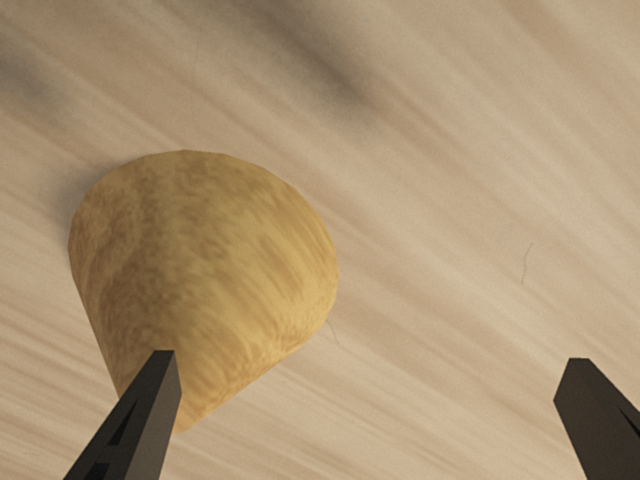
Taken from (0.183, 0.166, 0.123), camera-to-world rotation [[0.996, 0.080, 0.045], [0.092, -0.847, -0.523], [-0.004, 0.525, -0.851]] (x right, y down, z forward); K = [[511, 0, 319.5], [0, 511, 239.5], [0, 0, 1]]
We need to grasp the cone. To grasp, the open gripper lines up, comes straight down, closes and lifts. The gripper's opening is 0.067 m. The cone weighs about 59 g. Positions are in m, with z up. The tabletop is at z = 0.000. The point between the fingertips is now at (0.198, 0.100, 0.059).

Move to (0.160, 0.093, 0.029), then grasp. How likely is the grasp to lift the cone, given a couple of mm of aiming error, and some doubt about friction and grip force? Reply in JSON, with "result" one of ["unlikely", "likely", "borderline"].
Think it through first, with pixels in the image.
Open fingertips: (45, 284) and (337, 290)
Their height above the table: 0.029 m
Way in: clear.
The fingers overlap it by 0.014 m from their tips.
They meet a corner or a slope.
That's too steep for friction to hold.
Answer: {"result": "unlikely"}

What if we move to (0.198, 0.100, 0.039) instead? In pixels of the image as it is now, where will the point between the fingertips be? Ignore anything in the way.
(362, 305)

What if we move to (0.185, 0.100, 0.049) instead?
(296, 332)

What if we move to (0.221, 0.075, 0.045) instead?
(452, 414)

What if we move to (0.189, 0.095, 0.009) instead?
(319, 243)

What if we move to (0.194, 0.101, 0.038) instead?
(343, 296)

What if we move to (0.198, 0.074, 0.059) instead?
(351, 469)
